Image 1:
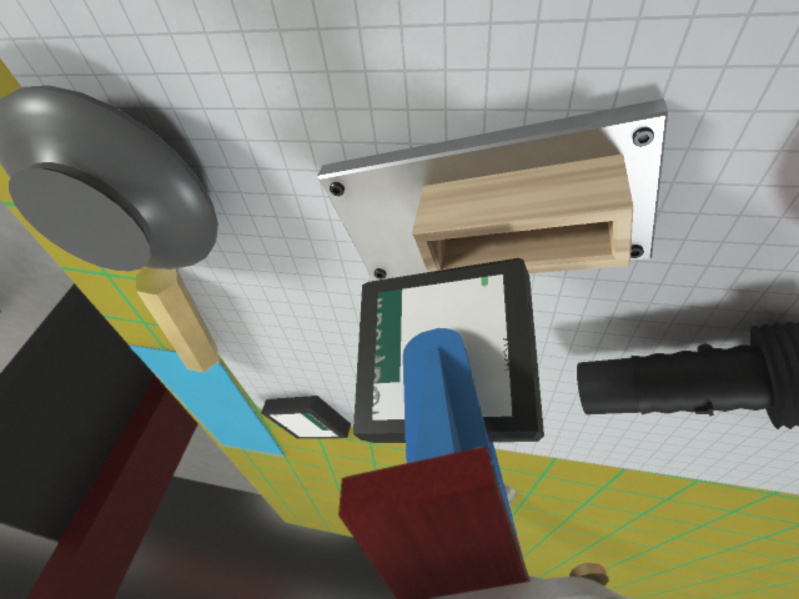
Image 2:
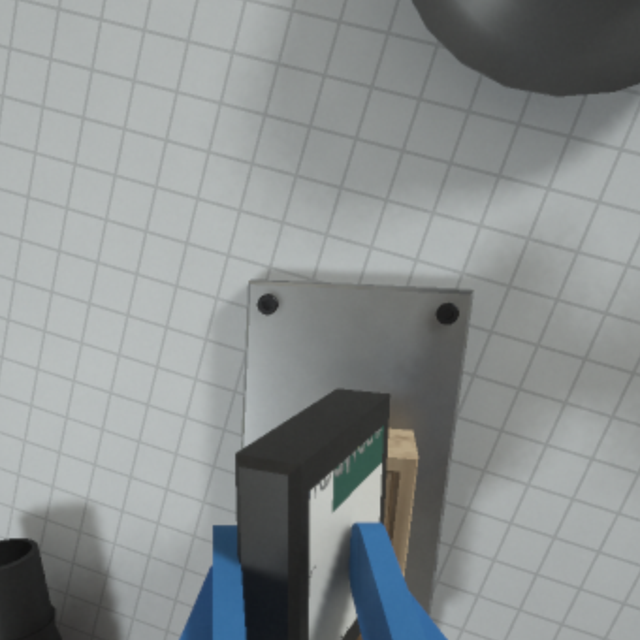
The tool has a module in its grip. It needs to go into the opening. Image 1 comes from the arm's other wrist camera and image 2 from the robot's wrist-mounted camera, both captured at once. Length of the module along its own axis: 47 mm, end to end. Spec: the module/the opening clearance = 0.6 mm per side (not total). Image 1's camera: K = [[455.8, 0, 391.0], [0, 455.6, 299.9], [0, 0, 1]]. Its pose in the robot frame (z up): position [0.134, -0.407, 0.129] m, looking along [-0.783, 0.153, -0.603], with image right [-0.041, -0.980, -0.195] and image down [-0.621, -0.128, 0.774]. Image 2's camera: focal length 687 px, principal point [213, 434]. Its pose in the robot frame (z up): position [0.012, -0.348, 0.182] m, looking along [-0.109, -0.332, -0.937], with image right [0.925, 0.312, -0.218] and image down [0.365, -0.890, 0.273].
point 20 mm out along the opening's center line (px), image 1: [515, 303]
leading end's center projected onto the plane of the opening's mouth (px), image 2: [362, 485]
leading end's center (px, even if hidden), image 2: [361, 496]
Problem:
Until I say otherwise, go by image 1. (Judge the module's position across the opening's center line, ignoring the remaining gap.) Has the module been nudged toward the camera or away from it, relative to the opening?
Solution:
Away from it
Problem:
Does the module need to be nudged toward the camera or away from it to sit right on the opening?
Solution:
Toward it
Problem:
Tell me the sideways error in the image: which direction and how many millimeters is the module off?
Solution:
Left, 20.7 mm
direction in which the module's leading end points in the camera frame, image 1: [0.03, -0.93, 0.38]
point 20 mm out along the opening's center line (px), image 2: [355, 614]
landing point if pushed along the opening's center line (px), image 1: [446, 258]
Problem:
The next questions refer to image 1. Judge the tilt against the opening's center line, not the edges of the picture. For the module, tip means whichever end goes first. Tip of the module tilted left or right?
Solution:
Left
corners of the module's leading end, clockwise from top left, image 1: [368, 281], [518, 257], [523, 270], [380, 291]
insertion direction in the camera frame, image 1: [0.20, -0.77, 0.60]
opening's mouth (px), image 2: [357, 570]
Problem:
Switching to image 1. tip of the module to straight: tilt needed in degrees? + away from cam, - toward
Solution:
+17°
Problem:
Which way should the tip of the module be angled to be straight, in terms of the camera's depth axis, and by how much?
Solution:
Away from the camera, 17°
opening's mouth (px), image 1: [517, 249]
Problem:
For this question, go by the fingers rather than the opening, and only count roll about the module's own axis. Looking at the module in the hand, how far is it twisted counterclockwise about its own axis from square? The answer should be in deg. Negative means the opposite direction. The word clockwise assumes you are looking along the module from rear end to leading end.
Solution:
1
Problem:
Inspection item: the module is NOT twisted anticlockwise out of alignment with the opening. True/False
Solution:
False
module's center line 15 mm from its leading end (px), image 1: [443, 323]
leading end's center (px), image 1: [443, 276]
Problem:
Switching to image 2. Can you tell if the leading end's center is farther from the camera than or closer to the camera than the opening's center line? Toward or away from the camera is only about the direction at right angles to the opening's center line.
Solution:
closer
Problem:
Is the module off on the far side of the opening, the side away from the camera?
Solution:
No
